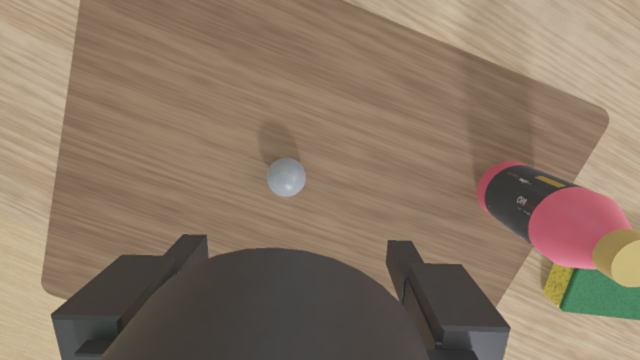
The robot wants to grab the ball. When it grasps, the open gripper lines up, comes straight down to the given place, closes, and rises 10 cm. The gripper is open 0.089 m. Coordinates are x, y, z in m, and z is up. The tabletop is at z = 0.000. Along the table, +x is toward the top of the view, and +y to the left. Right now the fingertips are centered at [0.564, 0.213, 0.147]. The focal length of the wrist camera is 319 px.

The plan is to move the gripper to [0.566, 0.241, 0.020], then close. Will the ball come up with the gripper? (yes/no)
yes

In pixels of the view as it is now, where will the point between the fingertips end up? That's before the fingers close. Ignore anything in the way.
[276, 176]

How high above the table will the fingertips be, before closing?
0.020 m
